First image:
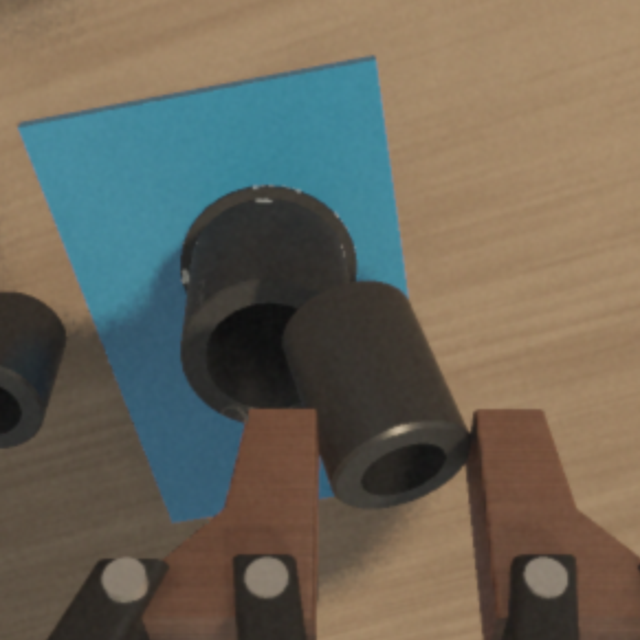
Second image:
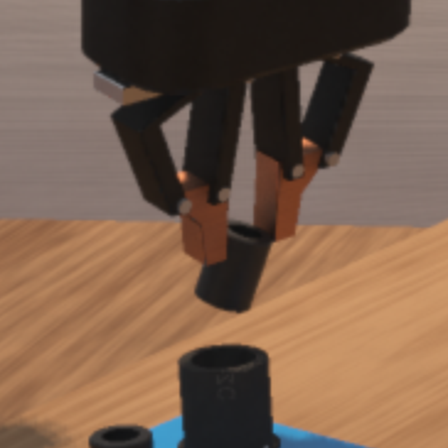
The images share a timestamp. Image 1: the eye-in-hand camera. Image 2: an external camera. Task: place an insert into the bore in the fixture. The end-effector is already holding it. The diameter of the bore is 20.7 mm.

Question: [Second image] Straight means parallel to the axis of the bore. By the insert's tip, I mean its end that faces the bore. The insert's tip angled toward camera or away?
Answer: away
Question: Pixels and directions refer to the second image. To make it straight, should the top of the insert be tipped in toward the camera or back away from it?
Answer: It should be tipped 6 degrees back away from the camera.
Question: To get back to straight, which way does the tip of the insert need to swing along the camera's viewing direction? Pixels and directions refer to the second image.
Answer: Toward the camera
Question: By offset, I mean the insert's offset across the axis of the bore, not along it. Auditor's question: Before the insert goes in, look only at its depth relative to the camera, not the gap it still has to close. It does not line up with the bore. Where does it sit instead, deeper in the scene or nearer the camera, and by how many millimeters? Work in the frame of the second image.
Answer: Deeper in the scene, 18.1 mm
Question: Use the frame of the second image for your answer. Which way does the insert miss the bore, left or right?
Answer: right
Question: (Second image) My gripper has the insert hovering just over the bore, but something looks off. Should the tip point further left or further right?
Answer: Further right.
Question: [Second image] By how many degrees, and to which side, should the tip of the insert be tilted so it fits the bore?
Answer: 21° to the right
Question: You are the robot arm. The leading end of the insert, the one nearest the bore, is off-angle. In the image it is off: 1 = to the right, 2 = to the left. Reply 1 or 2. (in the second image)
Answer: 2
